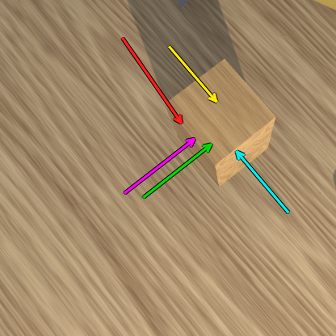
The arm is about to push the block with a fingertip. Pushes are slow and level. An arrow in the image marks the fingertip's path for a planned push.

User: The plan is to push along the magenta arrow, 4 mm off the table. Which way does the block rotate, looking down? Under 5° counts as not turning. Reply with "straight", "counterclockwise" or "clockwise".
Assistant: clockwise
